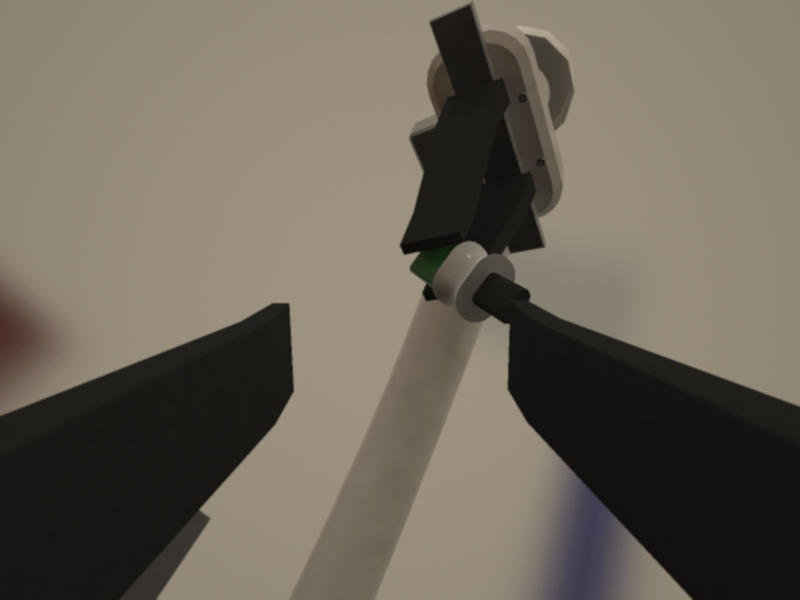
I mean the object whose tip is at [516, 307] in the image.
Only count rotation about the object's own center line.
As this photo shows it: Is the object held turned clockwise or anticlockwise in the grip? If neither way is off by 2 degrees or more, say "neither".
anticlockwise
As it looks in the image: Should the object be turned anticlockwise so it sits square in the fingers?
no
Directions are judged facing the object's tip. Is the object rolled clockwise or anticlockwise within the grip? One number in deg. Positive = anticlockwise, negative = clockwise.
24
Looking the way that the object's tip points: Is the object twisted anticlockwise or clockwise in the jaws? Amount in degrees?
clockwise, 24 degrees
